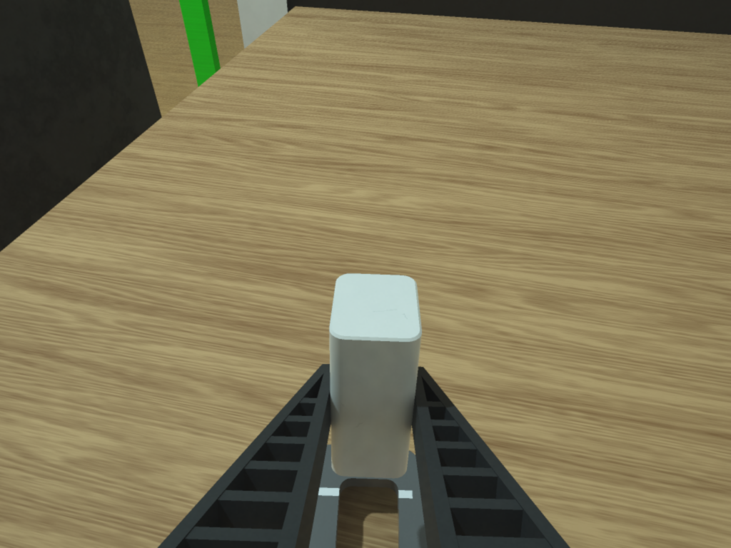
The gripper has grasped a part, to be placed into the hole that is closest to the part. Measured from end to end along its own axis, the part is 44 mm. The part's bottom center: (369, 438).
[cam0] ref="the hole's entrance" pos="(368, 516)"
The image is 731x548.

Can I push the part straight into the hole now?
Not yet. Swing the part's rear end 10° toward the viewer, pivoting on its bottom. Shift the part 1 mm toward the viewer. Then slide it straight in.

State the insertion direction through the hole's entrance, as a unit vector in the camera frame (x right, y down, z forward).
[-0.01, 0.74, 0.67]

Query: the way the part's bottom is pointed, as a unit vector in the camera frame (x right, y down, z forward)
[-0.03, 0.85, 0.53]

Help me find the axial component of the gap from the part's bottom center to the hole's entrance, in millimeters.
48 mm

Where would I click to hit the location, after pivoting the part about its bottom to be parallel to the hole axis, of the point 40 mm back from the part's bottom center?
(371, 339)
